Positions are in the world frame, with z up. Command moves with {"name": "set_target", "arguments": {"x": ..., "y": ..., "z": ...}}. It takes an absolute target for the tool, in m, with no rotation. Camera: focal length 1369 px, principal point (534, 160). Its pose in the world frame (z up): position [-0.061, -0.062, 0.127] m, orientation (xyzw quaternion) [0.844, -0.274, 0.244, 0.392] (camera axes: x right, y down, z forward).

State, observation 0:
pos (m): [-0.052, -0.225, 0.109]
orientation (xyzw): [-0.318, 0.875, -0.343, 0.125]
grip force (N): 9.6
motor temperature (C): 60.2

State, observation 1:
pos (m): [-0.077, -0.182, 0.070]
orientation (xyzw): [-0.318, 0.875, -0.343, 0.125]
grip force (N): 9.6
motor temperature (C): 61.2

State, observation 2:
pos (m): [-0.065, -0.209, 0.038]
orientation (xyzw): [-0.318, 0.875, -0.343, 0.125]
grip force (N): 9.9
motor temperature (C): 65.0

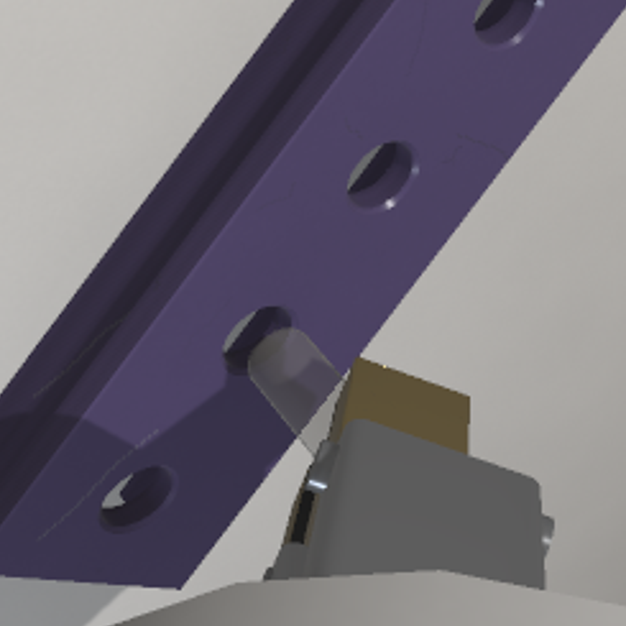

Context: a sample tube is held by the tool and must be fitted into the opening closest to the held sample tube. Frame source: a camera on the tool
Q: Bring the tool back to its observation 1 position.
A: {"name": "set_target", "arguments": {"x": -0.077, "y": -0.182, "z": 0.070}}
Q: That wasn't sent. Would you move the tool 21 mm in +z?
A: {"name": "set_target", "arguments": {"x": -0.065, "y": -0.209, "z": 0.059}}
